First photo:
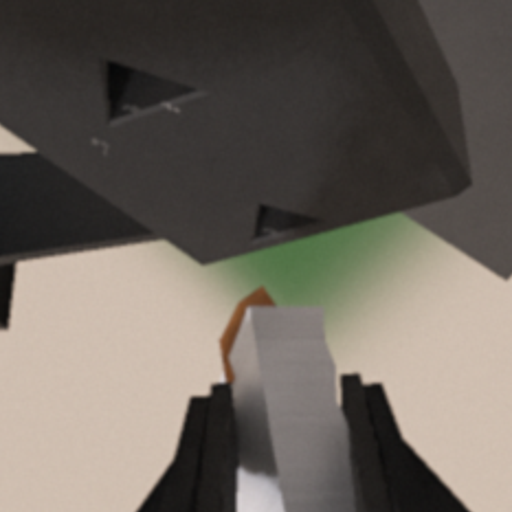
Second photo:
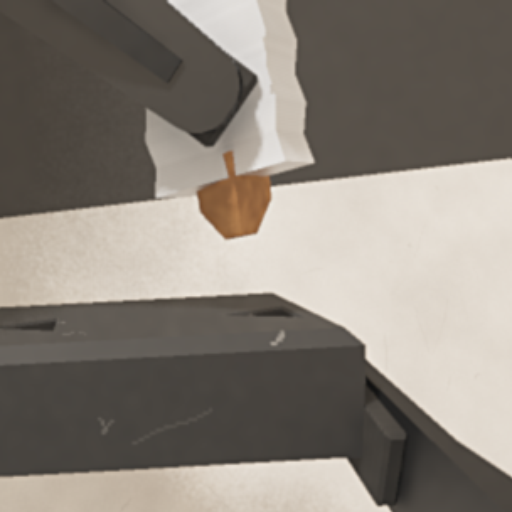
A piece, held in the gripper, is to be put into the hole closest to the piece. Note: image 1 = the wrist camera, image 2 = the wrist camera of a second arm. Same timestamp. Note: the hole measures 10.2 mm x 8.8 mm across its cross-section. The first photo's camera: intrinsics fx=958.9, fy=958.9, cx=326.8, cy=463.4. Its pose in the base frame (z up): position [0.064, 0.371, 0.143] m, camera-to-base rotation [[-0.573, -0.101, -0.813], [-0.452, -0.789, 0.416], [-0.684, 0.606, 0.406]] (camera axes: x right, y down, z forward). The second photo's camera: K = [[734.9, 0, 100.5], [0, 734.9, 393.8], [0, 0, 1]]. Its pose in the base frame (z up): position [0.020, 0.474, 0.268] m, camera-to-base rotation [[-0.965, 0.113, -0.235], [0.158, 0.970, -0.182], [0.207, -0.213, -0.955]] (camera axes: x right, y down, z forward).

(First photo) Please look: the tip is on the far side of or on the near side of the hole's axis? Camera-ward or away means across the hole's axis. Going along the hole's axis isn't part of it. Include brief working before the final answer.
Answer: The first photo: tip at [257, 296], hole at [280, 223]
The second photo: tip at [241, 236], hole at [269, 312]
Let g be the gap along the axis, d the offset away from the first photo's camera, and s the offset to the right in the first photo
s ≈ -3.7 mm
In the first photo it looks 8.2 mm out along the axis: 0.9 g + 0.43 d + 0.01 s = 8.2
In the second photo it looks -3.7 mm across the axis (right is positive): 0.99 d + 0.15 s = -3.7
Solving: g = 10.7 mm, d = -3.2 mm
Answer: Near side
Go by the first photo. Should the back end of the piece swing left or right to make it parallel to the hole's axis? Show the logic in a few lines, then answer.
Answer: Tip at [257, 296]
20 mm back along its center line: [284, 447]
If it were straight, that would be at [274, 457]
The difference has a component of 11.8 px right
At about 8.71 px/mm, that's 11.8 / 8.71 = 1.4 mm
Its back end leans asin(1.4 / 20) = 4° that way, so its tip points left
Answer: Left
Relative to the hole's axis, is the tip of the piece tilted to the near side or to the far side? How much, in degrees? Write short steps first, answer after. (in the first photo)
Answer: If it were straight, the piece would be seen about 68° from end-on
It's seen about 59° from end-on
Its back end leans 68 - 59 = 9° to the near side, so its tip points to the far side
Answer: Far side, 9°
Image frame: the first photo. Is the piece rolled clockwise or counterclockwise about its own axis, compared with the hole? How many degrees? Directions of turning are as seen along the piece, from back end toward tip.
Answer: Clockwise, 39°
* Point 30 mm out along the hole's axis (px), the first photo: [304, 454]
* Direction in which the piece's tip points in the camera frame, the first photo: [-0.18, -0.92, 0.36]
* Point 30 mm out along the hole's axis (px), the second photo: [270, 80]
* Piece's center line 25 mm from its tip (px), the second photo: [210, 41]
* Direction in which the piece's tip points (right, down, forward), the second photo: [0.18, 0.97, 0.13]
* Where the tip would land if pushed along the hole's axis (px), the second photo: [241, 316]
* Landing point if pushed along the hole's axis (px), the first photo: [249, 215]
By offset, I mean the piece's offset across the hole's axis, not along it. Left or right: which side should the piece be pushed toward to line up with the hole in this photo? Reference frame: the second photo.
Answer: right
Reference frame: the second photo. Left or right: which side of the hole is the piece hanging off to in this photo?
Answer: left
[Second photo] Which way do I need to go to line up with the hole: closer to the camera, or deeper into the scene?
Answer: Deeper into the scene.
